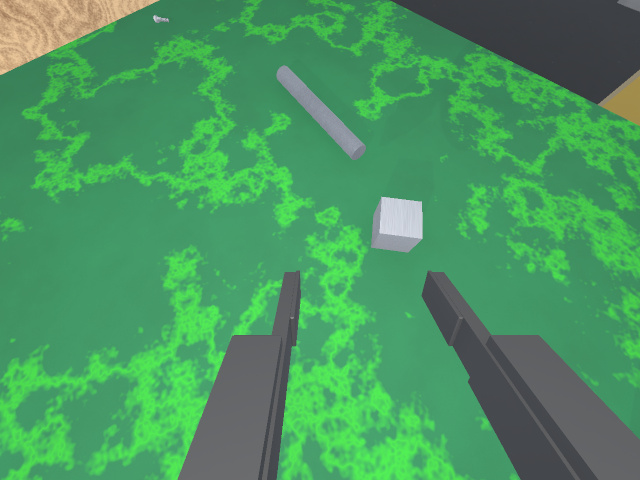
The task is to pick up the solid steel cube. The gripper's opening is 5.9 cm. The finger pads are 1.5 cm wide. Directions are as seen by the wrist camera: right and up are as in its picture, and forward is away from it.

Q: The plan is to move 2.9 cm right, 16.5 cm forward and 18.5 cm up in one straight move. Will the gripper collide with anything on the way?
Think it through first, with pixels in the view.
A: Path of the gripper's tip: (362, 283) to (362, 97)
Height above the table: 8.6 cm to 0.0 cm
After 19.0 cm, a finger hits the solid steel rod at (332, 126).
Answer: Yes.

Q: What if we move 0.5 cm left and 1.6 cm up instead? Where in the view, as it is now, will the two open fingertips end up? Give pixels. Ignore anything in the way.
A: (289, 249) and (413, 249)

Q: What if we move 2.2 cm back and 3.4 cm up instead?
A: (296, 205) and (447, 205)
